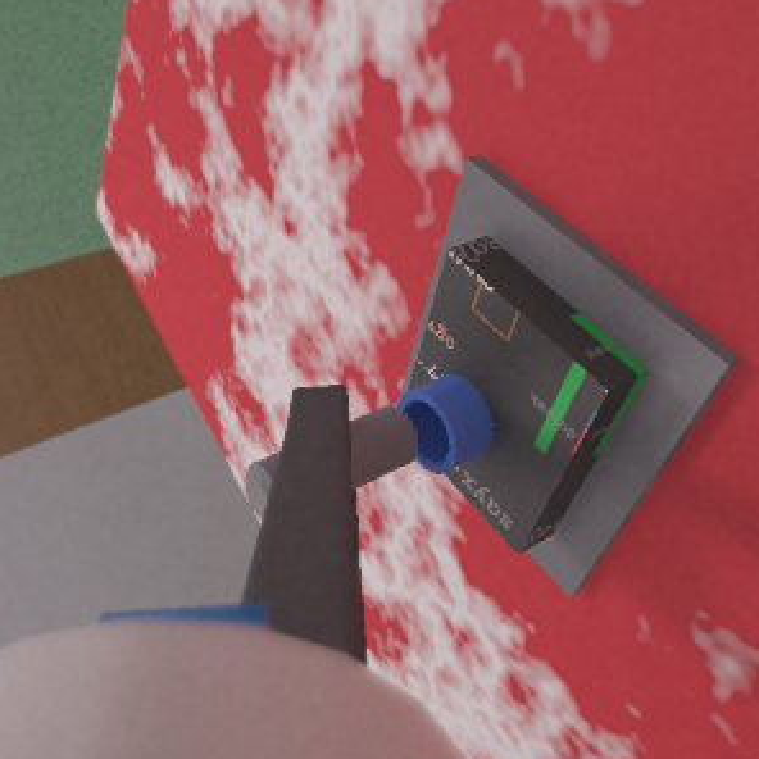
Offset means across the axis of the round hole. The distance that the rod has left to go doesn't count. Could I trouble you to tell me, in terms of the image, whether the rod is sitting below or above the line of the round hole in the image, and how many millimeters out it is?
Above, 2.2 mm
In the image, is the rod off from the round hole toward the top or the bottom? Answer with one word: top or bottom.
top
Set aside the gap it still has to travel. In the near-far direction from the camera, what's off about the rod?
It's too far from the camera.
